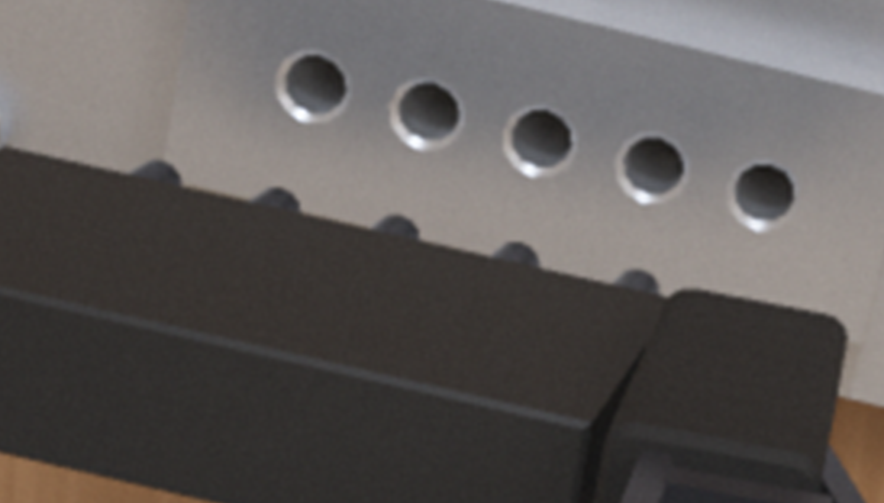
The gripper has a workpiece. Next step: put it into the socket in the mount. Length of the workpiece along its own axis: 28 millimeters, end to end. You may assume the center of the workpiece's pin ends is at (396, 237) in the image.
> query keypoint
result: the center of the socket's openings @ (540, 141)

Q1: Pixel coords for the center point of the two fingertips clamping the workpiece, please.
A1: (288, 290)

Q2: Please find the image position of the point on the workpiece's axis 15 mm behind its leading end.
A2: (295, 320)

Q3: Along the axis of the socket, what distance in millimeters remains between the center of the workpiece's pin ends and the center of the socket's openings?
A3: 10.8 mm

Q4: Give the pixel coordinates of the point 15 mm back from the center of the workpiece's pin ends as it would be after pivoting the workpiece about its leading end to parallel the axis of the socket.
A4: (316, 328)

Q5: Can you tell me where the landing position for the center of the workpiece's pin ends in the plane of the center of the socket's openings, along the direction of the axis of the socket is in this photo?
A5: (443, 184)

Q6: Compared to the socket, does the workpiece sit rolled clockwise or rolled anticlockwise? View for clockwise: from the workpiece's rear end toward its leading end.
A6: Anticlockwise

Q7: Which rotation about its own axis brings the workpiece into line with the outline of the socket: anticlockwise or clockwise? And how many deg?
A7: 3° clockwise

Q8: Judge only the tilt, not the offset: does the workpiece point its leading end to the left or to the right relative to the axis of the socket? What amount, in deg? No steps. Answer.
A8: 5° right

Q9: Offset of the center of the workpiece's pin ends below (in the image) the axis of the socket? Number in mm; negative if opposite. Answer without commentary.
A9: 3.2

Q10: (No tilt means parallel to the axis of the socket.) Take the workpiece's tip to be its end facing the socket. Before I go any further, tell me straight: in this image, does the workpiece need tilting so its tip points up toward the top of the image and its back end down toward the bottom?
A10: Yes

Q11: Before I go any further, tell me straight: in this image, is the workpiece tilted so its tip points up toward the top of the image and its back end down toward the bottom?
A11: No
